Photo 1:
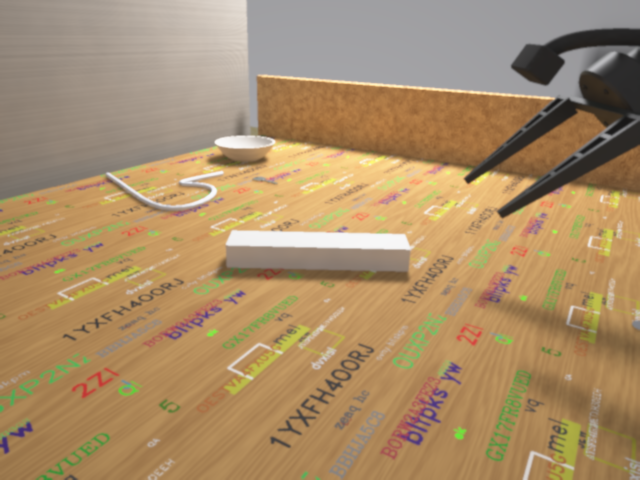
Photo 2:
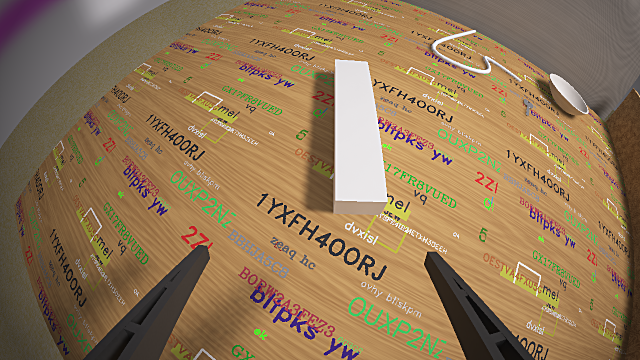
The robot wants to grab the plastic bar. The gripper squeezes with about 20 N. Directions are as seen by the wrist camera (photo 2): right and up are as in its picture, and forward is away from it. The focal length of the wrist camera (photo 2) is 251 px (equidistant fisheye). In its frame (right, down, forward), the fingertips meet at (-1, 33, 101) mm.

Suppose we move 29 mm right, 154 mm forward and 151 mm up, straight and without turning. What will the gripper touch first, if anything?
Nothing

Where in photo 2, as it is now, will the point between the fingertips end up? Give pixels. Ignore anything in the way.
(345, 71)

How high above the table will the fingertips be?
29 mm

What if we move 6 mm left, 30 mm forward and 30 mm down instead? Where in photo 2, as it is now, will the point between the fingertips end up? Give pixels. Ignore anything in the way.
(306, 293)

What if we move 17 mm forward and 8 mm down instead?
(318, 265)

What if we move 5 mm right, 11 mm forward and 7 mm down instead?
(328, 267)
